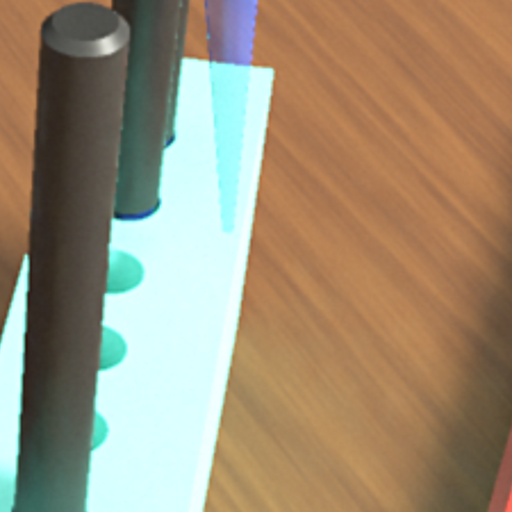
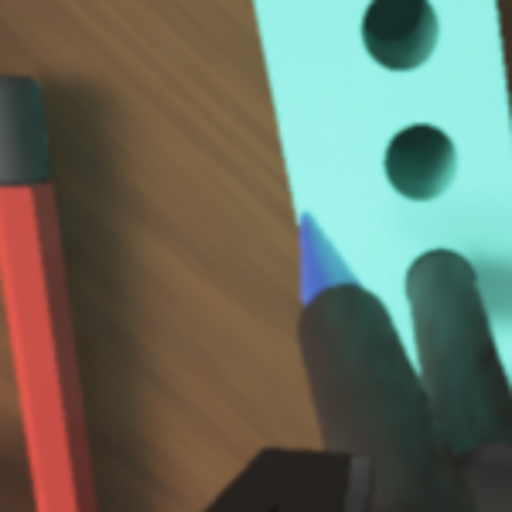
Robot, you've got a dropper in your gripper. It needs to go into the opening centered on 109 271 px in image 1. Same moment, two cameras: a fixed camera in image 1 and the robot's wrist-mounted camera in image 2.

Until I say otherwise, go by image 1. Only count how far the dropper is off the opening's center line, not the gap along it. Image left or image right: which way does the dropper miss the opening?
Image right
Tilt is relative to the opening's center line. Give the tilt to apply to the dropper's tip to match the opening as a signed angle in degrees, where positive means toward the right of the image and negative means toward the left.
-5.5°
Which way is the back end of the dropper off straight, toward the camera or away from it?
Away from the camera, by 3.6°.
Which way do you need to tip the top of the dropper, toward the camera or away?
toward
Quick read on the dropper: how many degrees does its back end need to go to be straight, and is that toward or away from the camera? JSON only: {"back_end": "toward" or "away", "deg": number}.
{"back_end": "toward", "deg": 3.6}
